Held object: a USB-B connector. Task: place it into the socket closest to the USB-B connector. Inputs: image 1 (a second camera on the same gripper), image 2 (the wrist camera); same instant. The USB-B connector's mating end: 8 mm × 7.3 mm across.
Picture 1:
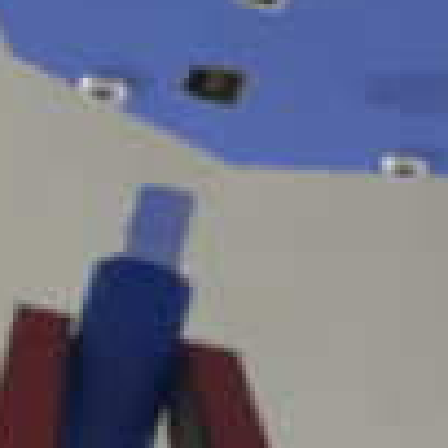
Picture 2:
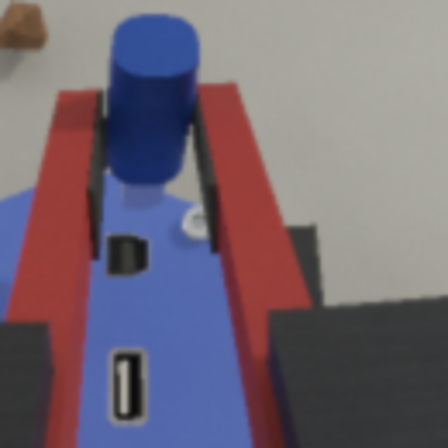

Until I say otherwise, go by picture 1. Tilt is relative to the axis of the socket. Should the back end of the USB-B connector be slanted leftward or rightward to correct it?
It should be slanted rightward.
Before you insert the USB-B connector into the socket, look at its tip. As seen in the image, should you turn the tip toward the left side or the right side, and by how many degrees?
The left side, 4.3 degrees
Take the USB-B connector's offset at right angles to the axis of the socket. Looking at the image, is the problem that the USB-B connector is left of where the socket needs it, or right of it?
It's left of it.
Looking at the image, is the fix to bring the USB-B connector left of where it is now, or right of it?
The fix is to bring it right.
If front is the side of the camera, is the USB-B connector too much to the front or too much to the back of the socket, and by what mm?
Too much to the back, 5.1 mm.
